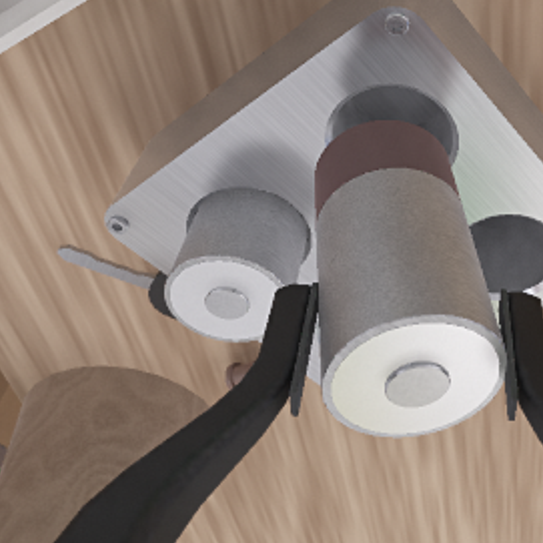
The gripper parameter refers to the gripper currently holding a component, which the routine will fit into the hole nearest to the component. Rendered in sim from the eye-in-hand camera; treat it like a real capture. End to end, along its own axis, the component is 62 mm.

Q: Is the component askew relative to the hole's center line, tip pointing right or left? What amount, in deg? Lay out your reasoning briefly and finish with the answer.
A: Tip at (383, 176)
50 mm back along its center line: (409, 333)
If it were straight, that would be at (365, 335)
The difference has a component of 43.7 px right
At about 5.37 px/mm, that's 43.7 / 5.37 = 8.1 mm
Its tail end leans asin(8.1 / 50) = 9° that way, so its tip points left
Final answer: 9 degrees left
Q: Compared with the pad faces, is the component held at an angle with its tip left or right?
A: left
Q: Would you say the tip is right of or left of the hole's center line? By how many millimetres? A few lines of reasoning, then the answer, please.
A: Tip at (383, 176), hole at (392, 142)
Gap along the axis ≈ 22.5 mm
Pushed straight in, it lands at (389, 127)
Its miss has a component of 5.0 px left
Scale that way ≈ 3.71 px/mm
Offset = 5.0 / 3.71 = 1.3 mm
Final answer: 1.3 mm left
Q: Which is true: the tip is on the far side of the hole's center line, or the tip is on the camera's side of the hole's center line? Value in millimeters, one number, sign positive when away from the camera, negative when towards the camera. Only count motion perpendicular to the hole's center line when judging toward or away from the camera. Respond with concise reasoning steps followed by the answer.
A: Tip at (383, 176), hole at (392, 142)
Gap along the axis ≈ 22.5 mm
Pushed straight in, it lands at (389, 127)
Its miss has a component of 14.9 px towards the camera
Scale that way ≈ 3.08 px/mm
Offset = 14.9 / 3.08 = 4.8 mm
Final answer: -4.8
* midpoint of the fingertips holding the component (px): (410, 295)
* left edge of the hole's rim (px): (330, 135)
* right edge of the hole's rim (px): (452, 149)
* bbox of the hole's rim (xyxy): [331, 89, 453, 190]
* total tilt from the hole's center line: 9 degrees
